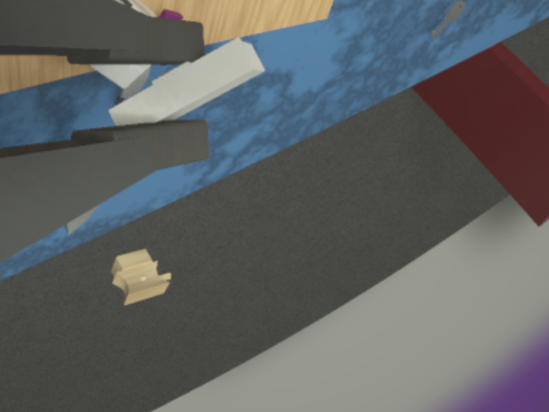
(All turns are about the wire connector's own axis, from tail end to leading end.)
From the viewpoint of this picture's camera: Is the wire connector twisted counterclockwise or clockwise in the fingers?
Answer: Counterclockwise
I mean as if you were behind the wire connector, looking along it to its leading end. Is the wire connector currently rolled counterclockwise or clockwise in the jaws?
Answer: Counterclockwise
